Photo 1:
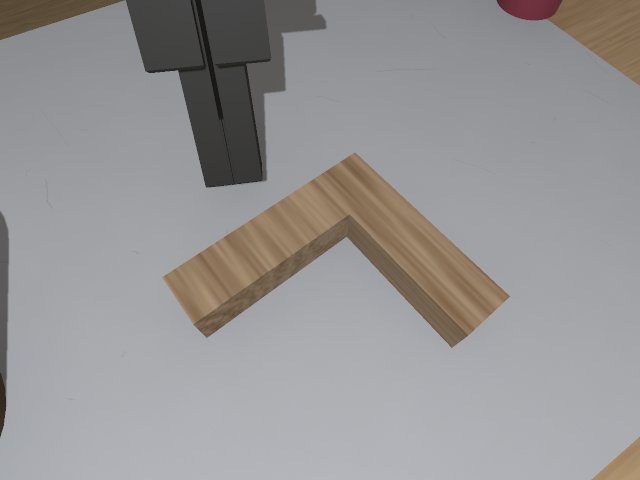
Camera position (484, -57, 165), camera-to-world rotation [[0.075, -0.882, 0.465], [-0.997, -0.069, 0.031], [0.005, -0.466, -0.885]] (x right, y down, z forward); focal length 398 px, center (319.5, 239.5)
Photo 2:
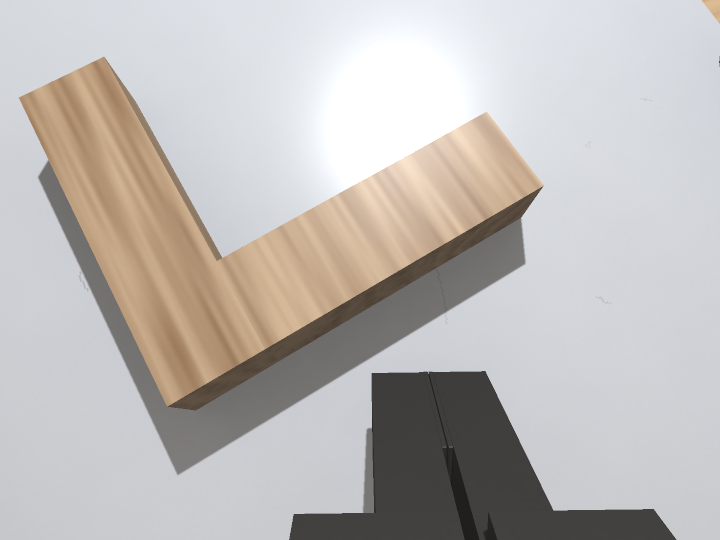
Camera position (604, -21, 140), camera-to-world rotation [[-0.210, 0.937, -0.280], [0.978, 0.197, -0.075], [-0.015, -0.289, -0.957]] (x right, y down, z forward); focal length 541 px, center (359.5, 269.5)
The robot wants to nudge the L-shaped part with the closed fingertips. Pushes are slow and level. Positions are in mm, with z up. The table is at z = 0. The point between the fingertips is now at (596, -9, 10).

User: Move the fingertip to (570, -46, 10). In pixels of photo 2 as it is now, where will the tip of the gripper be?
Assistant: (297, 273)

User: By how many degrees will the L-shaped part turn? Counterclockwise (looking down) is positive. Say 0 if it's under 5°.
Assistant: 0

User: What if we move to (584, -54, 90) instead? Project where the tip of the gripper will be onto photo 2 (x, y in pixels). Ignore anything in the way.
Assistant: (93, 172)

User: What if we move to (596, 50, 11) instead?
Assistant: (687, 470)
